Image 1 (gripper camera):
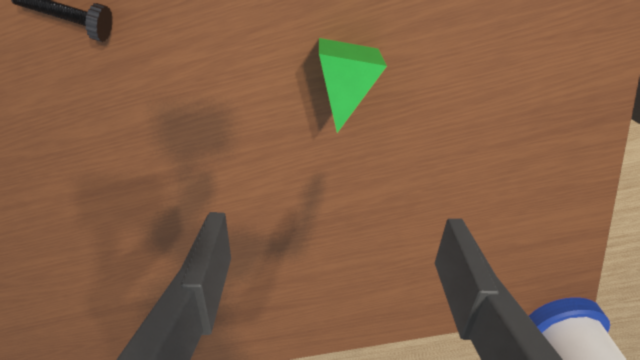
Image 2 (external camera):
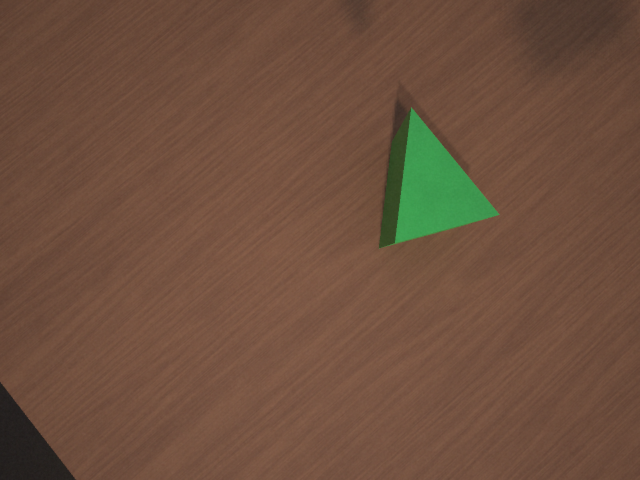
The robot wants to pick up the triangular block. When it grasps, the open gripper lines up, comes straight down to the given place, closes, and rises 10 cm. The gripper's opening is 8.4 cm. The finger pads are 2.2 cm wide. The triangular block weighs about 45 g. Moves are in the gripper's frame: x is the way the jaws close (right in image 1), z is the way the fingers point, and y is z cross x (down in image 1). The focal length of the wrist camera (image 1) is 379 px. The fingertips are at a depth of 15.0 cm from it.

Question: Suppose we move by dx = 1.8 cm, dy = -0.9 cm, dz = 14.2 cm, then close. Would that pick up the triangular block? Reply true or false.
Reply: true
